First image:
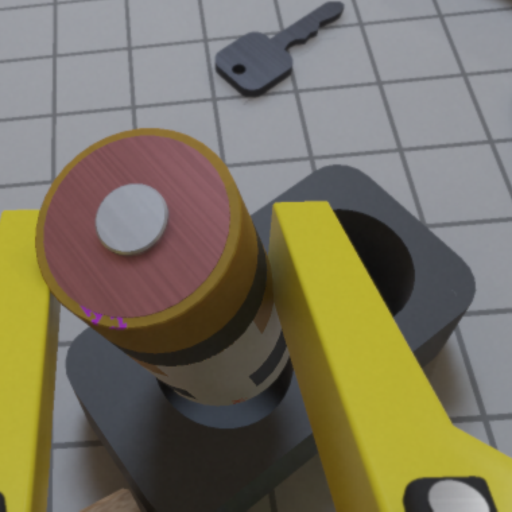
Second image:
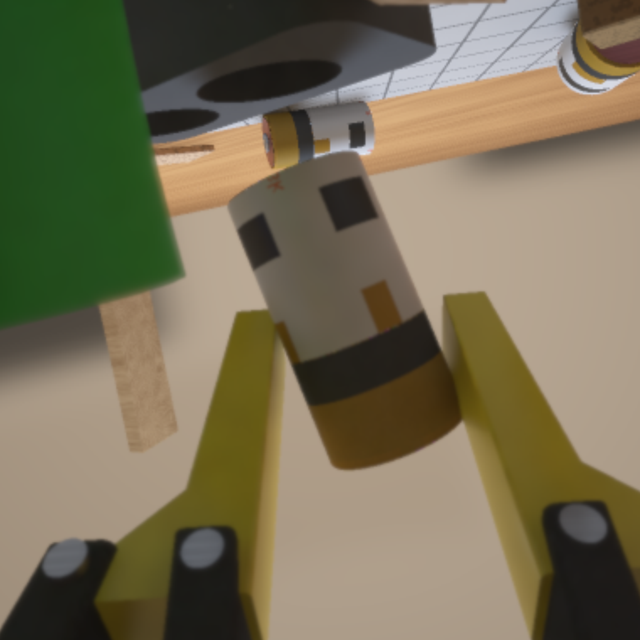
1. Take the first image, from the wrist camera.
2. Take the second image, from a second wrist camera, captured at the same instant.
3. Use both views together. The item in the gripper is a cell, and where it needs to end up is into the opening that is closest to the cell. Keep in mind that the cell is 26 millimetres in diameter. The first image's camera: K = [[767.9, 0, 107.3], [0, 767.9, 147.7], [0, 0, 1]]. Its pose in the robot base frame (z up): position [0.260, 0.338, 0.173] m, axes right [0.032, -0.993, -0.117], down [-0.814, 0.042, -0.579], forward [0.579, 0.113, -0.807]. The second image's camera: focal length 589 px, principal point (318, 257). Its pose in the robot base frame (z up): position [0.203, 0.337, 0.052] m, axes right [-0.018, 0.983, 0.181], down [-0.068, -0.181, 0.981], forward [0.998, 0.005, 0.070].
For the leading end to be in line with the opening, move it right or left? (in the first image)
right
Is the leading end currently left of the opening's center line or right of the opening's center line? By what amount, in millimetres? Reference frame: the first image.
left, 0.8 mm
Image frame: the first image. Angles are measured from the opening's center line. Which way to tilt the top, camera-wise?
Away from the camera.
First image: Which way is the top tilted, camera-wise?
Toward the camera.
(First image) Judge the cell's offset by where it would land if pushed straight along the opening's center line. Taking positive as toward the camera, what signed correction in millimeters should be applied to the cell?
-1.8 mm
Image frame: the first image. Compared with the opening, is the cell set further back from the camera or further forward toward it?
Further forward
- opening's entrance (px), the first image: (222, 356)
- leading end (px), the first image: (218, 328)
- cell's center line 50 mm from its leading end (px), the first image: (133, 221)
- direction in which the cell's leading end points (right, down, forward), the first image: [0.32, 0.45, 0.83]
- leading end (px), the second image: (292, 180)
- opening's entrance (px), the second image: (269, 83)
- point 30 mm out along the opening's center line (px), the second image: (299, 243)
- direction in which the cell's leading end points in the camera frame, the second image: [-0.38, -0.92, 0.05]
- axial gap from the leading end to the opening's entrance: 18.3 mm
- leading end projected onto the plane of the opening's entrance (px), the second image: (274, 80)
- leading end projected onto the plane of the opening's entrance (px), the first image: (218, 365)
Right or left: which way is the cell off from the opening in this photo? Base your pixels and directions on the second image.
It's off to the right.
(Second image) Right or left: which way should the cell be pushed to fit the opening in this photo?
It should be pushed to the left.
